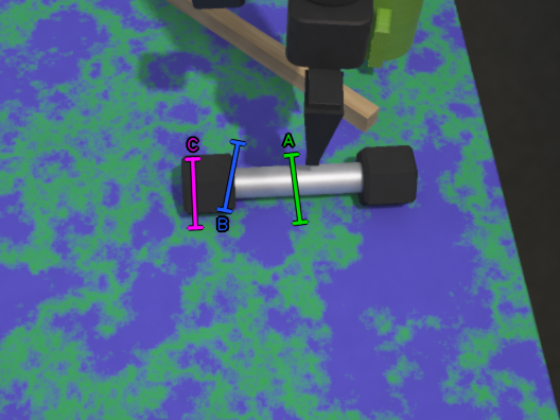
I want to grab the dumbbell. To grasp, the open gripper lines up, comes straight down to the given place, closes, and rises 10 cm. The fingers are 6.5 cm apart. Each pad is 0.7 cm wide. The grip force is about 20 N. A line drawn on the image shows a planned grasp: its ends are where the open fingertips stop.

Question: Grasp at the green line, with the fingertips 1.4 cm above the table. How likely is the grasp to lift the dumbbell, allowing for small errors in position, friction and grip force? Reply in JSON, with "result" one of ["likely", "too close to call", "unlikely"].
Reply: {"result": "likely"}
